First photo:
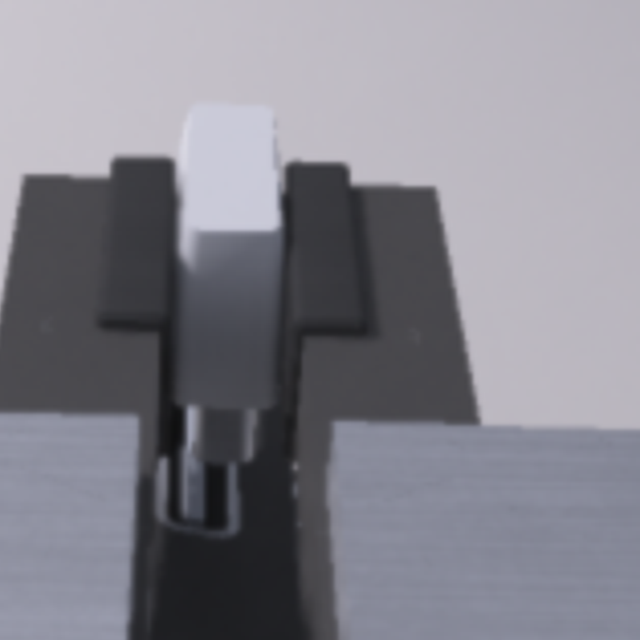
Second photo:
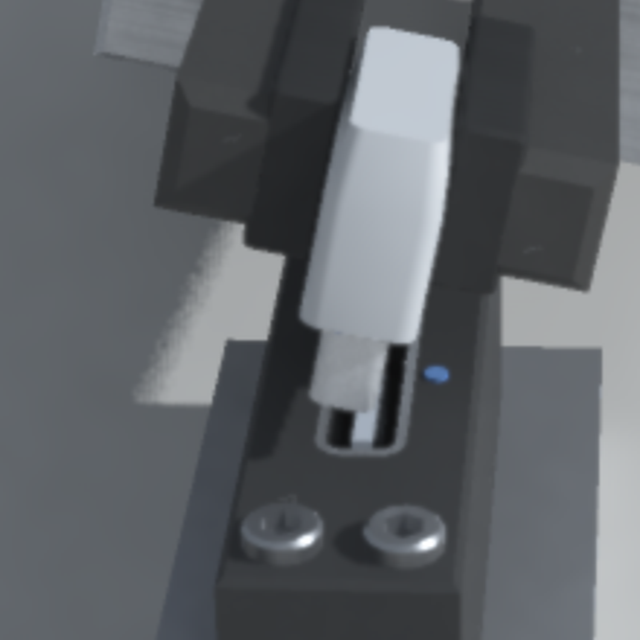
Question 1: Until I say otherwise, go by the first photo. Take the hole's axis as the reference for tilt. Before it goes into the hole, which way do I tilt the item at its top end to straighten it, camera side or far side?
Far side
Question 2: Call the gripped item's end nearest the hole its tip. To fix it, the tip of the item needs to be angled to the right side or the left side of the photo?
It needs to be angled to the left side.
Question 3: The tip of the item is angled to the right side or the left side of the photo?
It is angled to the right side.
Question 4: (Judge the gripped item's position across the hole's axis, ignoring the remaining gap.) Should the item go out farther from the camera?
No
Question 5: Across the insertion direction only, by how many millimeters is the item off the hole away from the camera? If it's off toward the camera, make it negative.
+4.2 mm
